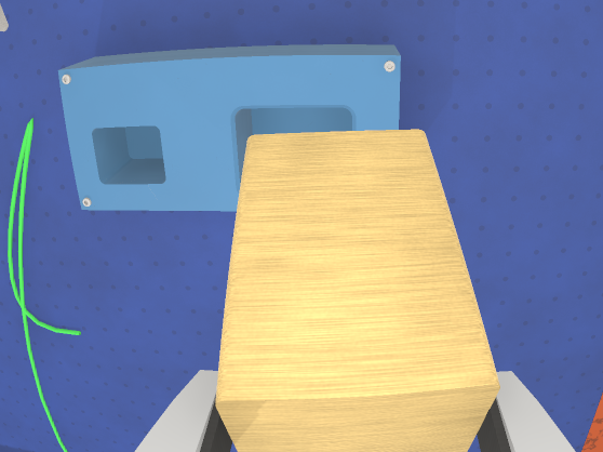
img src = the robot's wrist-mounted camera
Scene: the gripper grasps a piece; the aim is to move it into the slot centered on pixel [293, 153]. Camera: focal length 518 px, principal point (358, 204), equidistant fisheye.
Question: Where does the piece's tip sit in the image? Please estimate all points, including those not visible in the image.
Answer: (337, 185)
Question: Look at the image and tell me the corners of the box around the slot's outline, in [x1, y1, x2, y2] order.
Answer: [233, 108, 352, 196]
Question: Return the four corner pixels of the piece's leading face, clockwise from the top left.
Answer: (246, 135), (426, 129), (414, 227), (260, 234)
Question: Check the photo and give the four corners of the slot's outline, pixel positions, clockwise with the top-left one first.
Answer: (233, 109), (352, 108), (352, 196), (240, 196)
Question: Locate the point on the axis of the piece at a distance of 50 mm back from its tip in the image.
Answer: (346, 305)
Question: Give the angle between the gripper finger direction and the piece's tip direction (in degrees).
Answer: 18°
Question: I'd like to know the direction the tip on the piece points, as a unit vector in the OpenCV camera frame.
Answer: [-0.08, -0.66, 0.74]
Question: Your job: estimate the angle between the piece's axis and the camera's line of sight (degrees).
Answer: 40°
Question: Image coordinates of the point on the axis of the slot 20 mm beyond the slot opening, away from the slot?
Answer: (289, 166)
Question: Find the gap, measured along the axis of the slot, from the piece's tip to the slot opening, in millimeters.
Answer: 98.0 mm
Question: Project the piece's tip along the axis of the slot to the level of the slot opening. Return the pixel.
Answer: (344, 113)
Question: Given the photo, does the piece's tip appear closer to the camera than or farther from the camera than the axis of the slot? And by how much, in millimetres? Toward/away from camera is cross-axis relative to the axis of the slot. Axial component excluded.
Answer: Closer, 27.9 mm
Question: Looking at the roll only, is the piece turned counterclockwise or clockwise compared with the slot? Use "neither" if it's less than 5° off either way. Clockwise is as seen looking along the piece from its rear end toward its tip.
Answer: neither
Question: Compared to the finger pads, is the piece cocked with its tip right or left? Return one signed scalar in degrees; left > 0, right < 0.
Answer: 5
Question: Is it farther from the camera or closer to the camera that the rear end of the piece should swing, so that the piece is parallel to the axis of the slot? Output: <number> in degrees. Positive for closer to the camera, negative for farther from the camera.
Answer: 16
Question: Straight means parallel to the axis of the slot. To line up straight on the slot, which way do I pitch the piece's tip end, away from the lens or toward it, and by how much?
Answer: Away from the lens, 16°
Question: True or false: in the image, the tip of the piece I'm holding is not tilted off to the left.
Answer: False
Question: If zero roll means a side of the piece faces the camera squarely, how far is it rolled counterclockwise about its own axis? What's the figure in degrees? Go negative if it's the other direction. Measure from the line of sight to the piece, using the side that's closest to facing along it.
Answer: -3
